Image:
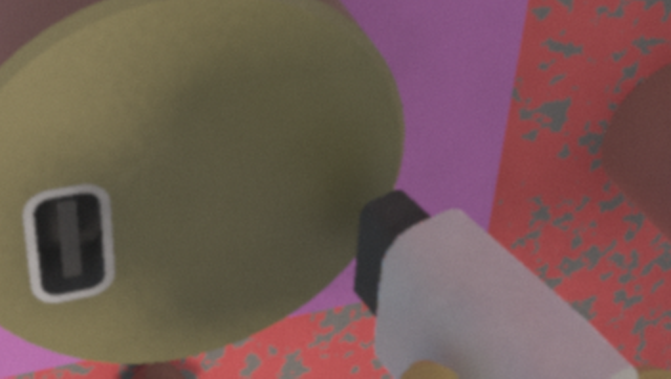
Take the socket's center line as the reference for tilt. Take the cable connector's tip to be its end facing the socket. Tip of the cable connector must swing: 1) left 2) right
2

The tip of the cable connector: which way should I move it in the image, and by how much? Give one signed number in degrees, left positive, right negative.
-15°

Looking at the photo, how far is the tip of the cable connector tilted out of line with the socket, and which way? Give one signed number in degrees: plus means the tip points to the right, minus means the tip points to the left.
-15°

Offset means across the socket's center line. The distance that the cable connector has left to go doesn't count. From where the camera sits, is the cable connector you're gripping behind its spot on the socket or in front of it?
Behind

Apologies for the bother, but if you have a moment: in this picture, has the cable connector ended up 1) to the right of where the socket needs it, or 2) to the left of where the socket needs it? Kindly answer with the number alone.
1
